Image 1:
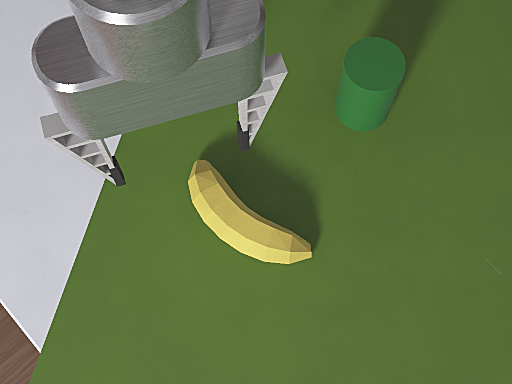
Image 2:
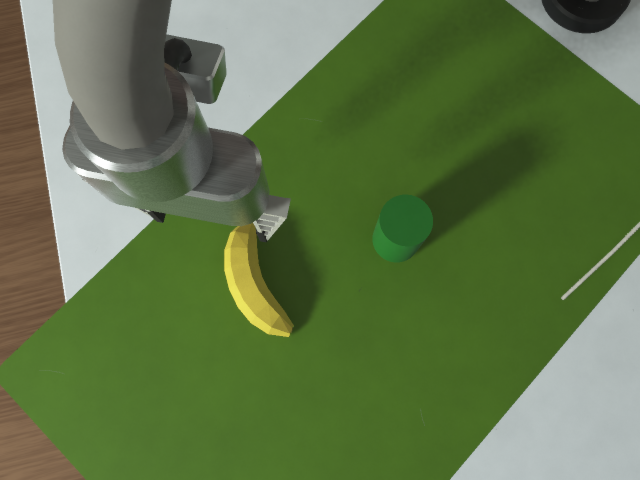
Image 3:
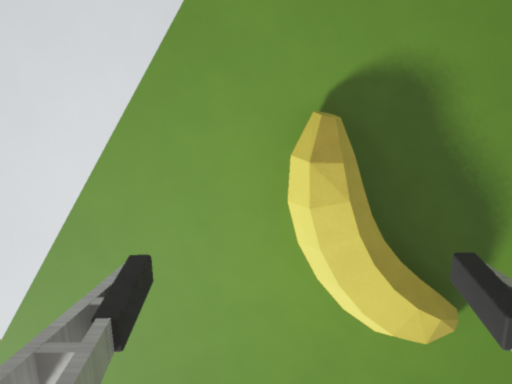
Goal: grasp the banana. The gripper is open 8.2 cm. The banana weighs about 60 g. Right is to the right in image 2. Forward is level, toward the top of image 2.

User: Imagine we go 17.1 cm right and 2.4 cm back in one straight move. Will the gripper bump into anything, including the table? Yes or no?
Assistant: No
